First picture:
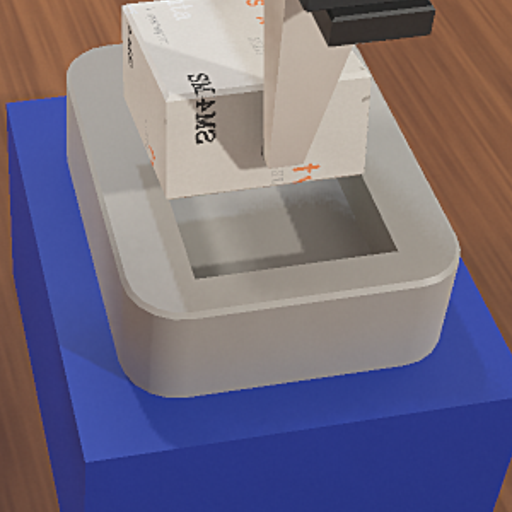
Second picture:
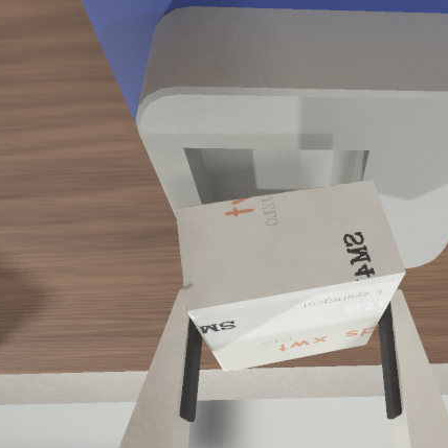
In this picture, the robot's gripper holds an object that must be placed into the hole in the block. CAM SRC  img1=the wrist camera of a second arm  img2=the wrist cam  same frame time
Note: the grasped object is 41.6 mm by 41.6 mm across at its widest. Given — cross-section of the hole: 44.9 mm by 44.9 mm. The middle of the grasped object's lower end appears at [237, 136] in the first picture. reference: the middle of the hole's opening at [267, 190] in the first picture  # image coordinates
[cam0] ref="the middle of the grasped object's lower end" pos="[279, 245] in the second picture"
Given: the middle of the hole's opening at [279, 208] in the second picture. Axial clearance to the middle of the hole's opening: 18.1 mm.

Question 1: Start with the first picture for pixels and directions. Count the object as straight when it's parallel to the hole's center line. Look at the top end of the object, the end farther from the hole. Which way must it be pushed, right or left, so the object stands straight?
Right
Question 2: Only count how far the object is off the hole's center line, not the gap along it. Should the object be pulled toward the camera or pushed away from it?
pushed
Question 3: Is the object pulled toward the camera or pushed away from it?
pulled
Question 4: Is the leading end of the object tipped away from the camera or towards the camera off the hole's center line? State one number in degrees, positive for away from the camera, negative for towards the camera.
-11
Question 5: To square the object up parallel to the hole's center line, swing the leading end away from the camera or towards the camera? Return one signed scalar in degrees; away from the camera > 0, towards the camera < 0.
11
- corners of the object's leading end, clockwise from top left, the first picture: [128, 101], [297, 80], [357, 175], [169, 199]
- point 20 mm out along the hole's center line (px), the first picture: [275, 125]
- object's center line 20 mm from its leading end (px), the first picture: [239, 55]
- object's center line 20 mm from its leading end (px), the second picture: [294, 315]
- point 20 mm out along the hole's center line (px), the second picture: [279, 267]
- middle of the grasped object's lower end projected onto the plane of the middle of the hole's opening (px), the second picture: [280, 189]
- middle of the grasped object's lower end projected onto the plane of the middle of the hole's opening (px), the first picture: [231, 194]
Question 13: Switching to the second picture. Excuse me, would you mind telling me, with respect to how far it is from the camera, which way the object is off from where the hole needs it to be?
Too near the camera
